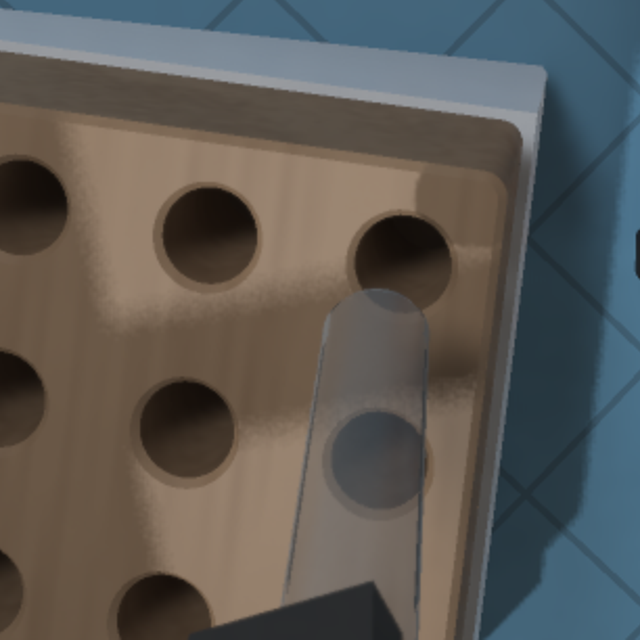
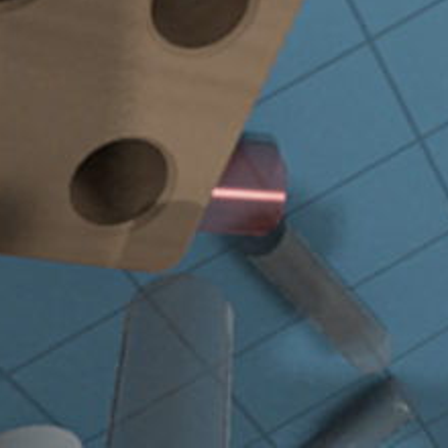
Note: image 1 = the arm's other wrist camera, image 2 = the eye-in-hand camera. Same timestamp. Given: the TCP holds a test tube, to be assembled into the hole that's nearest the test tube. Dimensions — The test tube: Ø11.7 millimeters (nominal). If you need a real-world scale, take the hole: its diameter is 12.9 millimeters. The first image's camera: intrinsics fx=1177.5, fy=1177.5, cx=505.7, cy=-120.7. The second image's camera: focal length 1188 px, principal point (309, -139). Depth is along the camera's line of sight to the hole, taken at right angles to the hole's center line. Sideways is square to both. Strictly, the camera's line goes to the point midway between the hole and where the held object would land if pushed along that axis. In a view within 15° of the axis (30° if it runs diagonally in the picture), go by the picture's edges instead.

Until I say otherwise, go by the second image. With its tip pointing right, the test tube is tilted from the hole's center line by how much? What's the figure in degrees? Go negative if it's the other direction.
20
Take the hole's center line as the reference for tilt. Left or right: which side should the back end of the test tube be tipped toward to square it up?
Right
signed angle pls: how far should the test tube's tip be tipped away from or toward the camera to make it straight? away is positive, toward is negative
-8°
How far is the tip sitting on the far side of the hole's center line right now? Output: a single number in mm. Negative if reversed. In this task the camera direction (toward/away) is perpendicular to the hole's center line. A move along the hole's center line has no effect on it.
1.1
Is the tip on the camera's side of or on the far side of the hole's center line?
far side
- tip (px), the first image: (377, 327)
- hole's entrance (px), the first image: (401, 266)
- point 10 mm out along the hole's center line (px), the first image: (388, 293)
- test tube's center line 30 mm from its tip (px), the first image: (353, 573)
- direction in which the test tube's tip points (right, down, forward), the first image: [-0.03, -0.36, 0.93]
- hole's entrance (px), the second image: (121, 187)
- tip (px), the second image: (179, 312)
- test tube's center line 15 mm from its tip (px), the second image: (169, 421)
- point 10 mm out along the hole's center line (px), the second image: (144, 236)
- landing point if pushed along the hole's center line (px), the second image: (124, 193)
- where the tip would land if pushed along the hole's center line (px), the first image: (408, 261)
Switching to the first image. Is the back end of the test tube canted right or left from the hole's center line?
right
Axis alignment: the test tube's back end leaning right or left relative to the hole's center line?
right
